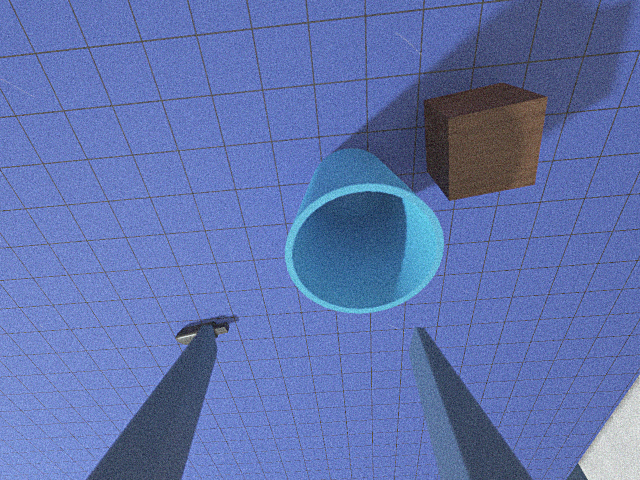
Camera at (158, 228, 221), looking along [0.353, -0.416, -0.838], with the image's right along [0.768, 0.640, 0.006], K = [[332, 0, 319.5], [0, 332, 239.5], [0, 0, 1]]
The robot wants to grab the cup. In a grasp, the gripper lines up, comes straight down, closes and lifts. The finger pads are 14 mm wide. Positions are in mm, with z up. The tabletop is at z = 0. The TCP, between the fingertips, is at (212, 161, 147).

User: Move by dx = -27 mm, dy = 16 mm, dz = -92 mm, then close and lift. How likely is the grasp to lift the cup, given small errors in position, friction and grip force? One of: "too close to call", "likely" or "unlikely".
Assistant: unlikely

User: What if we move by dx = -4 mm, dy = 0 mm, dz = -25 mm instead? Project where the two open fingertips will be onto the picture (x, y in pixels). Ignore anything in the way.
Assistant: (222, 281) and (389, 283)

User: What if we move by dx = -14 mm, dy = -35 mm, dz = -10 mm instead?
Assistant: (142, 349) and (312, 350)
